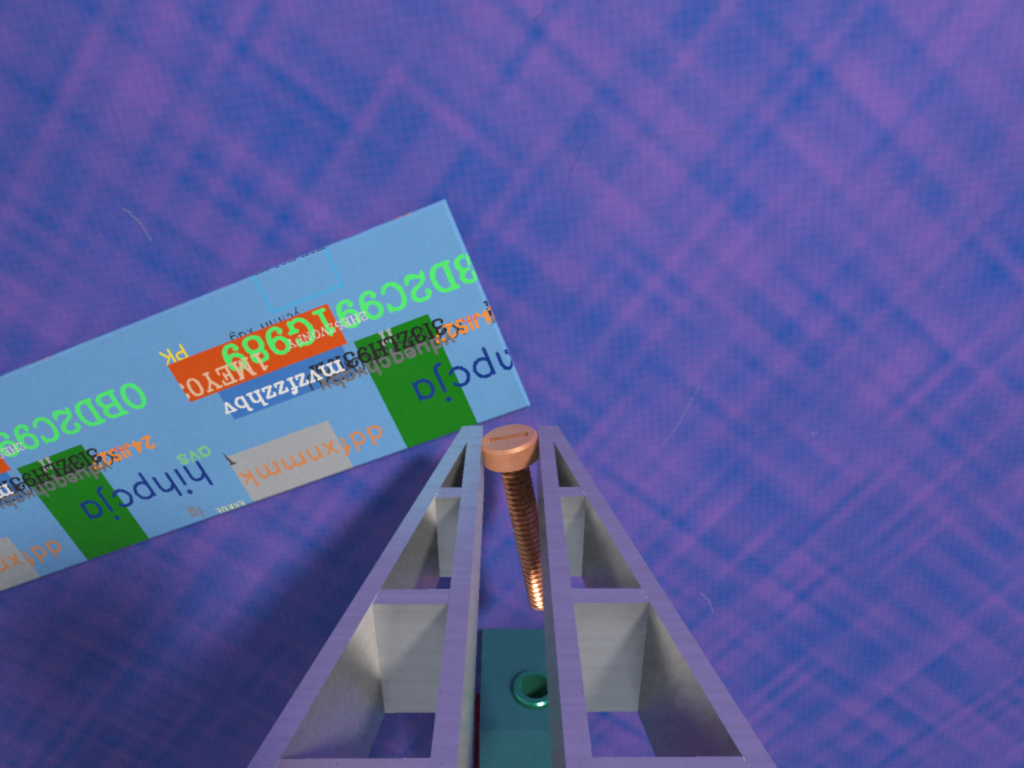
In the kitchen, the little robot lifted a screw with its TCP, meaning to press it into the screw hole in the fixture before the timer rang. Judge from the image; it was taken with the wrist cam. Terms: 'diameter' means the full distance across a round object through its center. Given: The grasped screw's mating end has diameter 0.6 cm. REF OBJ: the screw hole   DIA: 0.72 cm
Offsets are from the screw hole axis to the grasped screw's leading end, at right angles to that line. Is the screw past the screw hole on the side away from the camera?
No
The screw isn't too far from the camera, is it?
No, it isn't.
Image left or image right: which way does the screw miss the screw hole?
Image right
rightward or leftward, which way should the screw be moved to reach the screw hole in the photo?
leftward
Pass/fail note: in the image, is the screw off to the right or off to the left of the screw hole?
Off to the right
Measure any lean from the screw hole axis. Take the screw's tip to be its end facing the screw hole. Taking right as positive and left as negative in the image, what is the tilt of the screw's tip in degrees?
12°
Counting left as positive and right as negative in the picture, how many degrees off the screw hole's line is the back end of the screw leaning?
12°
